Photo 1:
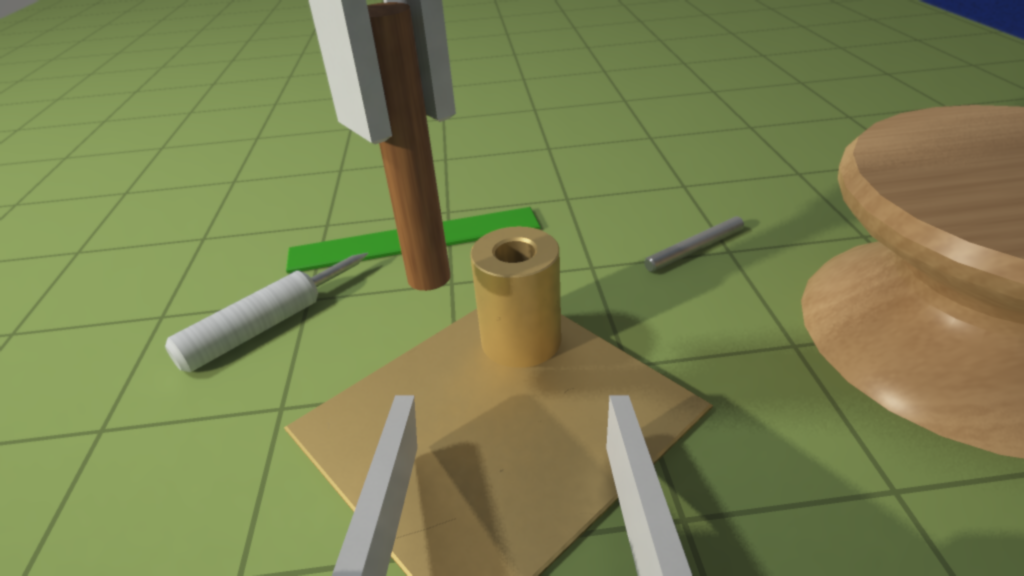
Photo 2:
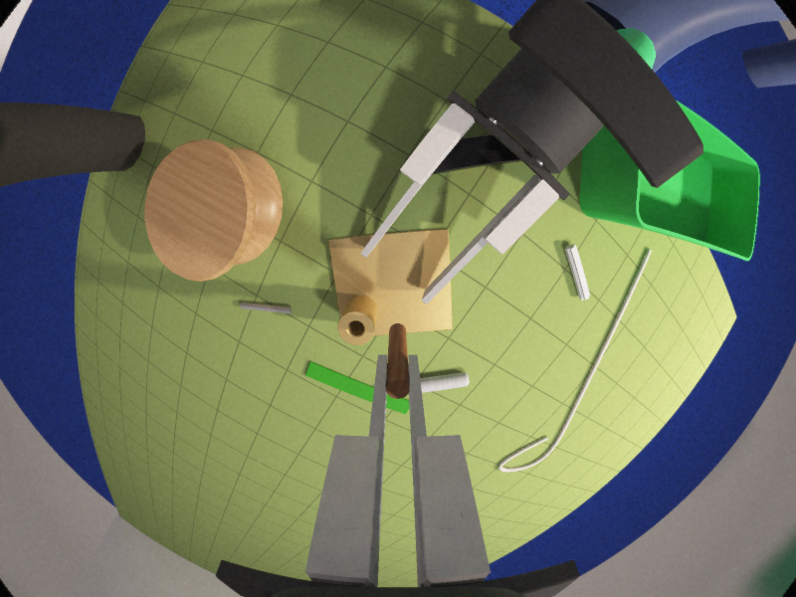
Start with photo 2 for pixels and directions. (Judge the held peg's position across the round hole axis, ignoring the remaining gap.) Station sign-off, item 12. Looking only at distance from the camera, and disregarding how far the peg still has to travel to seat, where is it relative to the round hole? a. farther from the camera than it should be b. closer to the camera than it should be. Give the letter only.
b

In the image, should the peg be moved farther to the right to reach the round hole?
No
